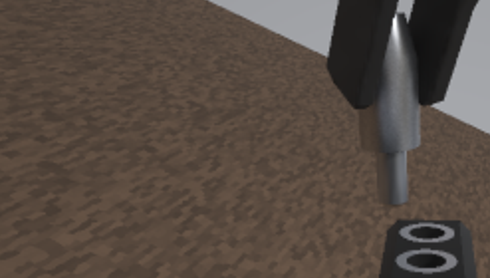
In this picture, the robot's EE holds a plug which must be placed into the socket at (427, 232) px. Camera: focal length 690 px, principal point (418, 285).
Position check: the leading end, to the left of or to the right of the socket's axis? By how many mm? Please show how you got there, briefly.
Leading end at (393, 204), socket at (427, 232)
Gap along the axis ≈ 2.1 mm
Pushed straight in, it lands at (393, 215)
Its miss has a component of 33.9 px left
Scale that way ≈ 5.62 px/mm
Offset = 33.9 / 5.62 = 6.0 mm
So: Left, 6.0 mm
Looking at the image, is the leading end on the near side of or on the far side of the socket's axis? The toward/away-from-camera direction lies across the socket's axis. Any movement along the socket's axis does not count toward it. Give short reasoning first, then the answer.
Leading end at (393, 204), socket at (427, 232)
Gap along the axis ≈ 2.1 mm
Pushed straight in, it lands at (393, 215)
Its miss has a component of 17.6 px to the far side
Scale that way ≈ 1.86 px/mm
Offset = 17.6 / 1.86 = 9.5 mm
So: Far side
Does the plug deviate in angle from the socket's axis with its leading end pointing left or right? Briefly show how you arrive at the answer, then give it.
Leading end at (393, 204)
20 mm back along its center line: (387, 92)
If it were straight, that would be at (392, 91)
The difference has a component of 5.2 px left
At about 5.86 px/mm, that's 5.2 / 5.86 = 0.9 mm
Its back end leans asin(0.9 / 20) = 3° that way, so its leading end points right
So: Right
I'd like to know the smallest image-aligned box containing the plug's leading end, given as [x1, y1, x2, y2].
[382, 200, 403, 207]
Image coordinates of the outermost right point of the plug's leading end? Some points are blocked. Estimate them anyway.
(403, 203)
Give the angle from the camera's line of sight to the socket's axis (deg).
70°
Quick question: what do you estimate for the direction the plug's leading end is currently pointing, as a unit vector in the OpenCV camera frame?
[0.03, 0.90, 0.44]
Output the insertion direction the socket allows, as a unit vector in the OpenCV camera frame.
[-0.01, 0.91, 0.41]
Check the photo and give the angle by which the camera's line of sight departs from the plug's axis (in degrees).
71°
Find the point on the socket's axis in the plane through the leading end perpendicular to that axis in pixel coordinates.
(427, 221)
